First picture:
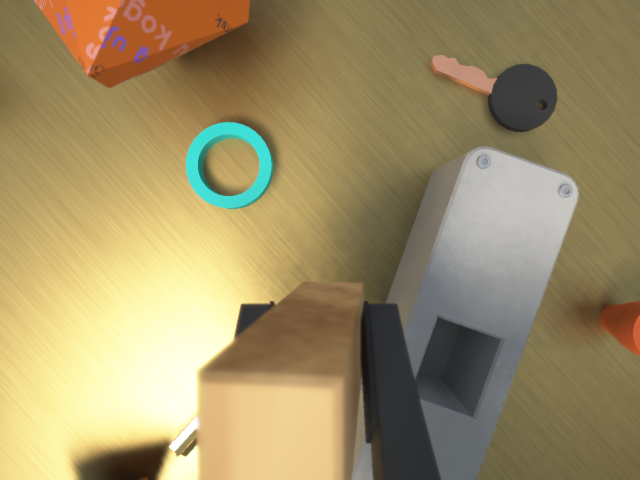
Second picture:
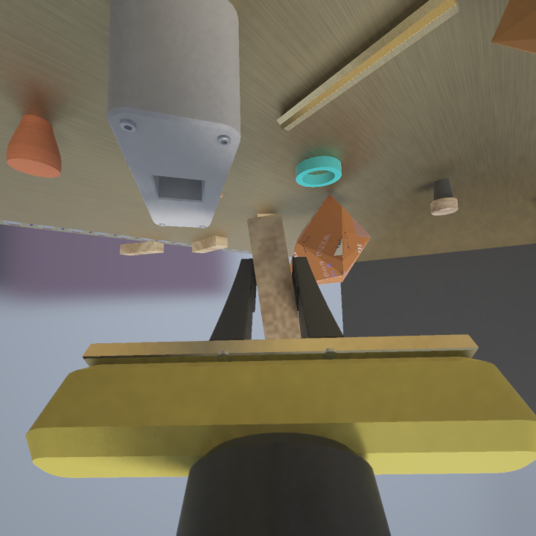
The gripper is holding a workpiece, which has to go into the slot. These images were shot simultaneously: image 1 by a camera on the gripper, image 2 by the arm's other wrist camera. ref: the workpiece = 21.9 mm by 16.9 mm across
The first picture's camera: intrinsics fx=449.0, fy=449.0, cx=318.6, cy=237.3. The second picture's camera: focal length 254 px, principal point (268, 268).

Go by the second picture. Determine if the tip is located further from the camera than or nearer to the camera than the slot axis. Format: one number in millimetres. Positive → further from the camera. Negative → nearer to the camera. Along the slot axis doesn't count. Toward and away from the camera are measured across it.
9.9
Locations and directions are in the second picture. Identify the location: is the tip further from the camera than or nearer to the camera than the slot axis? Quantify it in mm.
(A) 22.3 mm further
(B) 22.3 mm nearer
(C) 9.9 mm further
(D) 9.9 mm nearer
C
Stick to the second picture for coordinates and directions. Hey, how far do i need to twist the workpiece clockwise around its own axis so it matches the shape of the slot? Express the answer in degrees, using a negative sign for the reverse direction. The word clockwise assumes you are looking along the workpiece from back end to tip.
19
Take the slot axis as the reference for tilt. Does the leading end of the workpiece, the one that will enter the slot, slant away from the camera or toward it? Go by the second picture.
away
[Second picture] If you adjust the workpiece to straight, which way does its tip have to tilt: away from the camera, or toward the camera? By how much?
Toward the camera, 2 degrees
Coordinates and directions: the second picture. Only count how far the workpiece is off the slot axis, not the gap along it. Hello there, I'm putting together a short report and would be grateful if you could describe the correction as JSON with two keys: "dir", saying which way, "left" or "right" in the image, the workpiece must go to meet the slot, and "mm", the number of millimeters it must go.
{"dir": "left", "mm": 41.1}
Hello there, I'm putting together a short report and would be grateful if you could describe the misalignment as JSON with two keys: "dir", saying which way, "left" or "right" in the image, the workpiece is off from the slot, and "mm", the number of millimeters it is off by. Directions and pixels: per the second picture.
{"dir": "right", "mm": 41.1}
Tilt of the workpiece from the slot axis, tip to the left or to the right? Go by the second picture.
Left
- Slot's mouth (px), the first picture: (456, 368)
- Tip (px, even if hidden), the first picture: (333, 319)
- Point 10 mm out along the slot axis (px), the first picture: (466, 378)
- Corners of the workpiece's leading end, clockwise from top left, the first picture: (307, 284), (359, 285), (359, 355), (307, 353)
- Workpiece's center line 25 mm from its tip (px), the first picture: (323, 343)
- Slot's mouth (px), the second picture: (180, 190)
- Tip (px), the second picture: (264, 221)
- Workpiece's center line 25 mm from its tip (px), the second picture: (272, 268)
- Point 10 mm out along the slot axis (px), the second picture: (180, 211)
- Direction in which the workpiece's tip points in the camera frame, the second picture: [-0.15, -0.98, 0.11]
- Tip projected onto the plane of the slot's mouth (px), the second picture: (264, 200)
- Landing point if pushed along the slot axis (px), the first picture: (332, 312)
